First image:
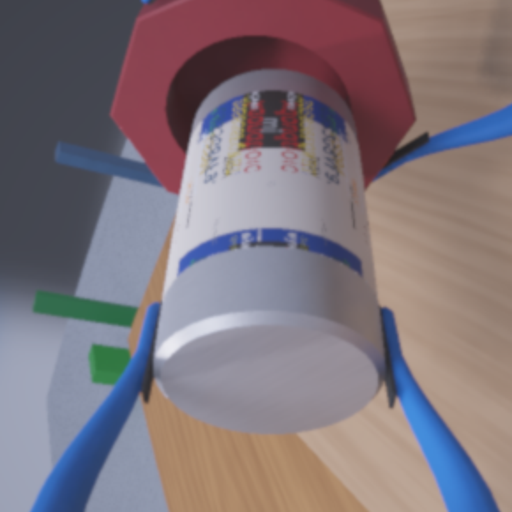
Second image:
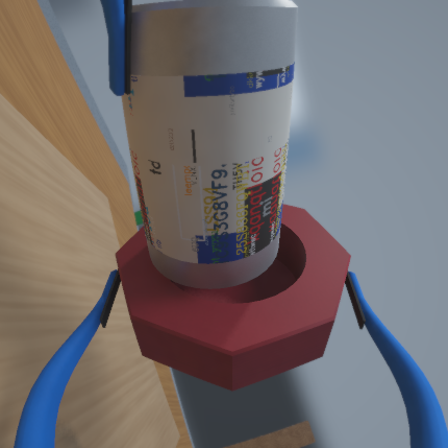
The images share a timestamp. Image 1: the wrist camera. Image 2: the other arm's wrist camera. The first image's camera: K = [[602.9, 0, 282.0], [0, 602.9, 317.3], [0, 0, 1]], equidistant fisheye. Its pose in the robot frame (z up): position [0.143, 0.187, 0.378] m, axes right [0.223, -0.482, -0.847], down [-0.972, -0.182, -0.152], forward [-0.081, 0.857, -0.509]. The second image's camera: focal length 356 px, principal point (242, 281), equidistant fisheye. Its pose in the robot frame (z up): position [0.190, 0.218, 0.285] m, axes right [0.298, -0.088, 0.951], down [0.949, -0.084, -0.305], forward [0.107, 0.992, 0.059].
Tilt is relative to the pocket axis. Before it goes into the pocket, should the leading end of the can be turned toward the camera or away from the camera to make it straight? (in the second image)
toward
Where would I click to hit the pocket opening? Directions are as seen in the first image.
(257, 116)
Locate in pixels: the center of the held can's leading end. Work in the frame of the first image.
(274, 135)
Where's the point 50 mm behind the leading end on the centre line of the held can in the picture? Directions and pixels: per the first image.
(272, 239)
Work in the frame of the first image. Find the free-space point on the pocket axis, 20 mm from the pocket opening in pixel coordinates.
(253, 152)
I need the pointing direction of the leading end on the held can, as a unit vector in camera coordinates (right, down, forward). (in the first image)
[0.00, -0.81, 0.59]
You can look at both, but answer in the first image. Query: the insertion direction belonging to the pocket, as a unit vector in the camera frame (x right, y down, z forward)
[0.04, -0.82, 0.58]
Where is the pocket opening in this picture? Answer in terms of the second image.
(233, 249)
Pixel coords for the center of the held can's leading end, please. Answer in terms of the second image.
(213, 245)
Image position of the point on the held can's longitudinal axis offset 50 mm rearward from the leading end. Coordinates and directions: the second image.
(208, 137)
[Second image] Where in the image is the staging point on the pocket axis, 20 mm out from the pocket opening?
(233, 211)
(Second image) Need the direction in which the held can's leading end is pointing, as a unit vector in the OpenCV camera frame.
[-0.01, 0.70, 0.72]
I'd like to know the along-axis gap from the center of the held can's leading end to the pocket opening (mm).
2.1 mm
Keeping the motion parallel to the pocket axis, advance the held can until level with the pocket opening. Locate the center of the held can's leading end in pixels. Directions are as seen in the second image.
(213, 249)
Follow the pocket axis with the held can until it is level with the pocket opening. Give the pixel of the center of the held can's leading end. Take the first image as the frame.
(274, 131)
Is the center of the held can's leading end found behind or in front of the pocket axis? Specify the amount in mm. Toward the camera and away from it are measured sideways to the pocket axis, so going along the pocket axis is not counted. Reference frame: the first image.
Behind, 5.9 mm
